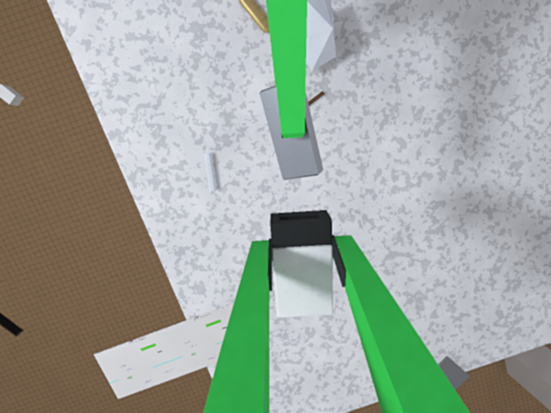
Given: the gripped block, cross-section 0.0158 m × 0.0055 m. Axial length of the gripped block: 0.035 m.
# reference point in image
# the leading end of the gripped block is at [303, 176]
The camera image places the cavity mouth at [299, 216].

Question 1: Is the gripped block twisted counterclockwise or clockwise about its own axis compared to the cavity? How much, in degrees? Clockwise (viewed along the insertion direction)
31° clockwise

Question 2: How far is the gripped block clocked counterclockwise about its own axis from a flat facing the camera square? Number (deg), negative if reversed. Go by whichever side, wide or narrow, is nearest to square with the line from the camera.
-28

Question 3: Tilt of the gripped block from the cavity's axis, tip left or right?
right

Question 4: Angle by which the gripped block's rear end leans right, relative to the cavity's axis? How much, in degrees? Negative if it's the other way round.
-11

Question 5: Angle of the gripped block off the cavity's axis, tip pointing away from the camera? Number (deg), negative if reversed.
2

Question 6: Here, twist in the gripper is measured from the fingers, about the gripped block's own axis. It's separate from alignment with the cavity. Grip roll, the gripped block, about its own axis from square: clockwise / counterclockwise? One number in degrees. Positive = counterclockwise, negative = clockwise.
-31
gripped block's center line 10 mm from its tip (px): [296, 151]
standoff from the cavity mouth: 17 mm
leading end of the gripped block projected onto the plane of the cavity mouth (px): [304, 216]
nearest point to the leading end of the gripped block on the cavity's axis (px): [297, 176]
